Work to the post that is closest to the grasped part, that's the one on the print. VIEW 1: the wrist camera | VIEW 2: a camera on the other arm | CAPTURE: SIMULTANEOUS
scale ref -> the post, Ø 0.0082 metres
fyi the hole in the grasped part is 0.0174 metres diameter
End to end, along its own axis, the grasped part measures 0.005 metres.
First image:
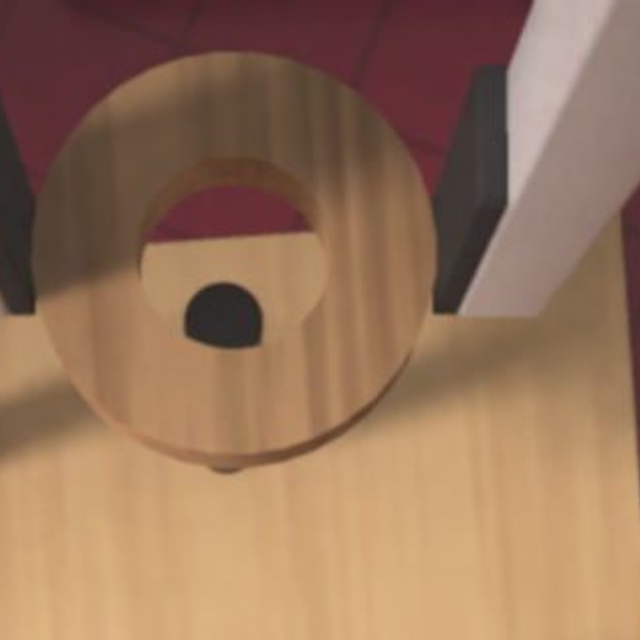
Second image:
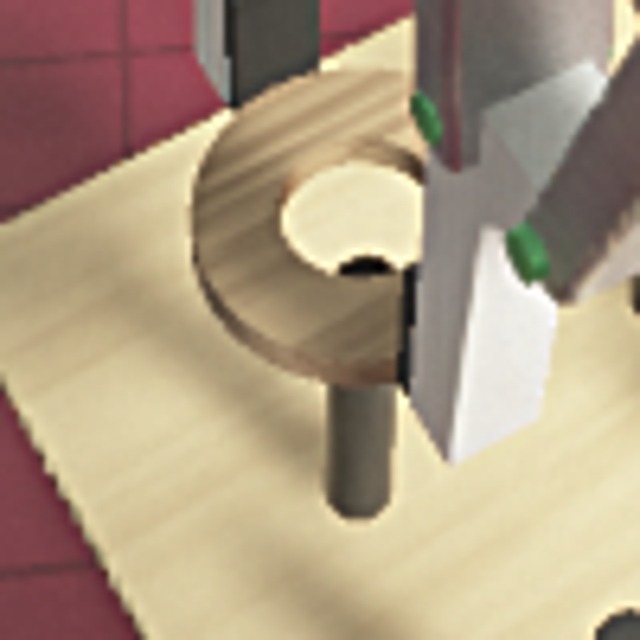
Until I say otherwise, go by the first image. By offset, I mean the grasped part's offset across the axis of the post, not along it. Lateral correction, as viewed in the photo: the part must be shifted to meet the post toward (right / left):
Left
